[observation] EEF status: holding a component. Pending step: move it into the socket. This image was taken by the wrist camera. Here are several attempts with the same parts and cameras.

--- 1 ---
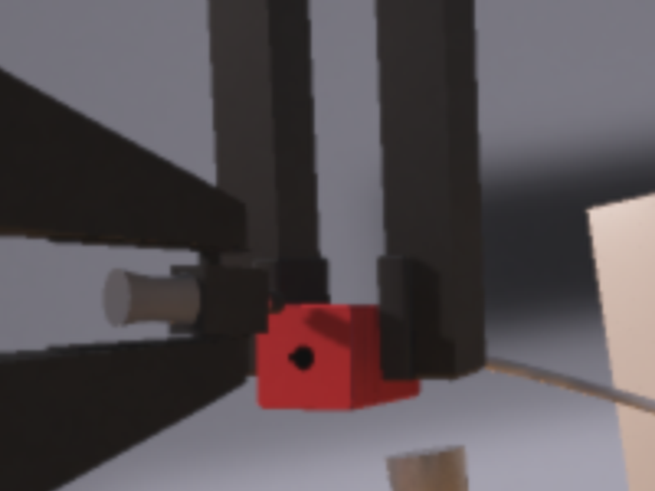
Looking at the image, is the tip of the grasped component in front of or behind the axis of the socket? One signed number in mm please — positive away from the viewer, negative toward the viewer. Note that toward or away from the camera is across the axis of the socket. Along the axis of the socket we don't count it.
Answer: +4
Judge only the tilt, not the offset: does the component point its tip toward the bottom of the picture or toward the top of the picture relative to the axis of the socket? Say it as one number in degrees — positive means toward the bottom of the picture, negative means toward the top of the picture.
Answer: +1
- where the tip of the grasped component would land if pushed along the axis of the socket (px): [282, 302]

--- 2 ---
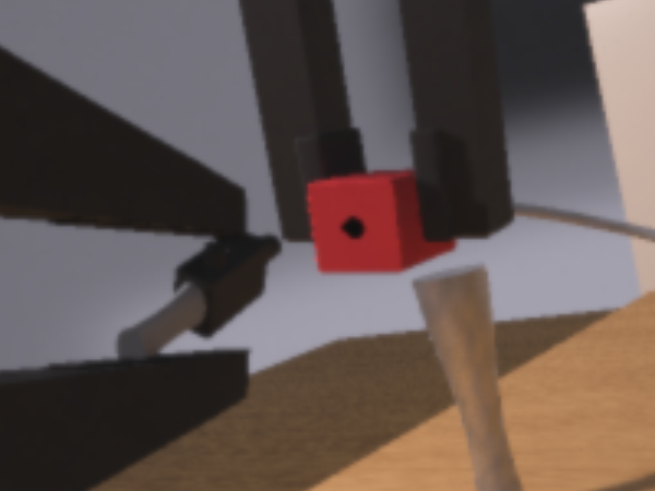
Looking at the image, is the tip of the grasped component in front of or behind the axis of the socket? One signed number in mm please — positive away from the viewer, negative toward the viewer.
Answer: +1
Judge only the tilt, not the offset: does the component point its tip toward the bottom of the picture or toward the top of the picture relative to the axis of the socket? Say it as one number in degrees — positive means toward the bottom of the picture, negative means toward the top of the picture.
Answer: -14
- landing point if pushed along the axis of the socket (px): [346, 222]

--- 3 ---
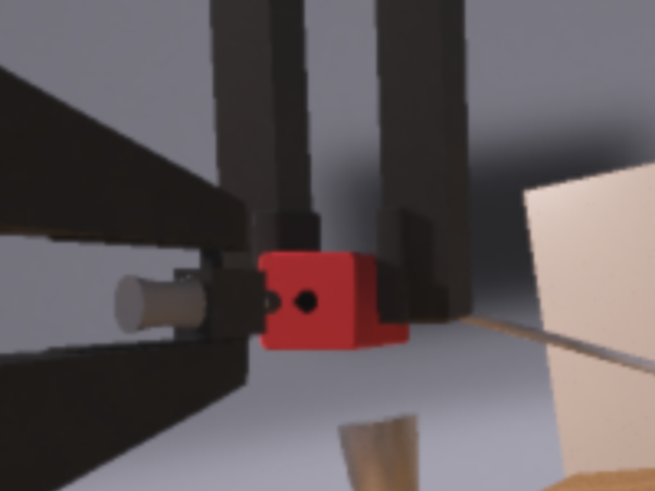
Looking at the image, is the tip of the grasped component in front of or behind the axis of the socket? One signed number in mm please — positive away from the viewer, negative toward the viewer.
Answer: 0
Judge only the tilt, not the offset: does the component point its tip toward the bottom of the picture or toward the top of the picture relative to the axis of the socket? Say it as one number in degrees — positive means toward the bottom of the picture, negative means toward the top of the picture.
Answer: 0
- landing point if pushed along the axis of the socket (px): [306, 301]

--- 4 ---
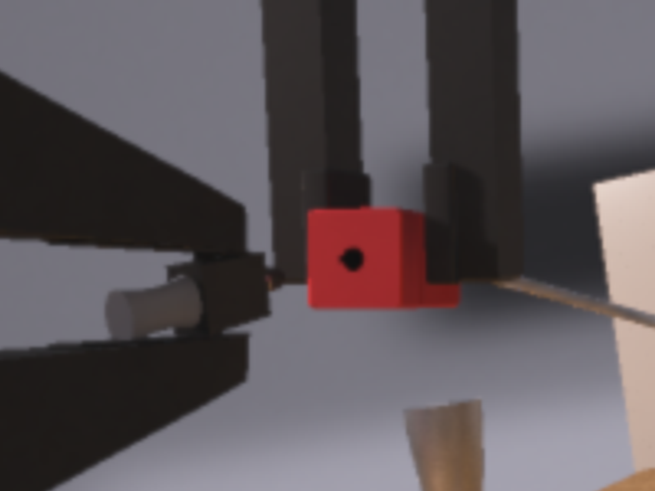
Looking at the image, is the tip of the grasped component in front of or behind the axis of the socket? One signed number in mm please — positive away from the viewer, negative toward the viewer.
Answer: +8
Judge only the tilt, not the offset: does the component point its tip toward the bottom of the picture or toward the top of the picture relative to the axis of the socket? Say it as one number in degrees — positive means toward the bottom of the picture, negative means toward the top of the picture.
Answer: -10
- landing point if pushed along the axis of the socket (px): [312, 278]
